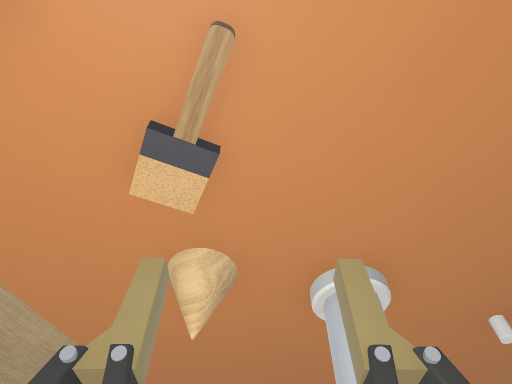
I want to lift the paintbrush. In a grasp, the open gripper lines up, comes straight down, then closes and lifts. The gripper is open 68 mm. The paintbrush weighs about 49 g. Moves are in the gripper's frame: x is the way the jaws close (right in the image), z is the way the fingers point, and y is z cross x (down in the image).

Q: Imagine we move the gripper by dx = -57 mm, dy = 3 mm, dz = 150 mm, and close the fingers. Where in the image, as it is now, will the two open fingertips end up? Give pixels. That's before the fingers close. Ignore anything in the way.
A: (133, 114) and (222, 115)

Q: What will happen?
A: It's held firmly, and lifts cleanly.

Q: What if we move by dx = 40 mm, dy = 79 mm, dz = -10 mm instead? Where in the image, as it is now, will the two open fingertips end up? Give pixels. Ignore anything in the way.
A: (262, 382) and (392, 383)

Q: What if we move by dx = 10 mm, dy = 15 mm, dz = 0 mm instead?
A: (195, 290) and (352, 291)

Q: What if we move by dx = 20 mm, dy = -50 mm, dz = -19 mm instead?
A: (199, 205) and (447, 207)

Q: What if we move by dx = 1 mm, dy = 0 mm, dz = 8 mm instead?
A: (175, 254) and (335, 255)

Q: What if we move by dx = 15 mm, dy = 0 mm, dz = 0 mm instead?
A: (204, 268) and (371, 269)

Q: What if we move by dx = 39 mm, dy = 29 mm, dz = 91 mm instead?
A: (259, 190) and (360, 191)

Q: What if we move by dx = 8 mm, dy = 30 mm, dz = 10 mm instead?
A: (198, 294) and (338, 294)

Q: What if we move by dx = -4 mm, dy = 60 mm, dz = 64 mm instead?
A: (194, 251) and (297, 252)
